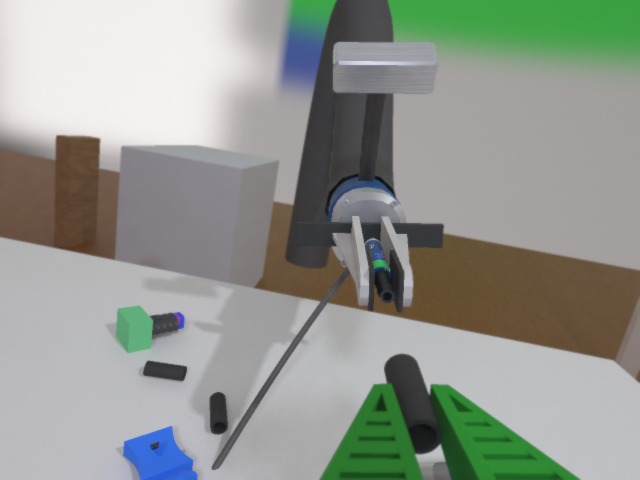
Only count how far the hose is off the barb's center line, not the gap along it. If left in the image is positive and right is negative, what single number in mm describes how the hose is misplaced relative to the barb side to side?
+2 mm
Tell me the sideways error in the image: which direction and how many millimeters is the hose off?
Left, 2 mm
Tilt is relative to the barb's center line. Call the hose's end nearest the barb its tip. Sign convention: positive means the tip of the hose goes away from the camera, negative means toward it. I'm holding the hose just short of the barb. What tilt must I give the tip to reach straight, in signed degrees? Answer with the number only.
5
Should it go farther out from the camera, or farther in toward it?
Farther in toward the camera, 5 mm.
